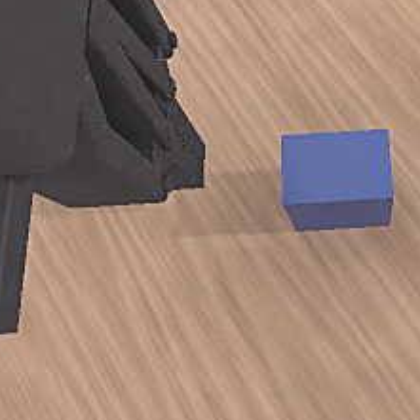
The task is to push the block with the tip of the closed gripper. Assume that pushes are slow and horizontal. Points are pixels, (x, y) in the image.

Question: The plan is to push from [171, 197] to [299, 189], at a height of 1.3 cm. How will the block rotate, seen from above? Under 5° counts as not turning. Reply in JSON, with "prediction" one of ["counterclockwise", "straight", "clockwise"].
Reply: {"prediction": "straight"}
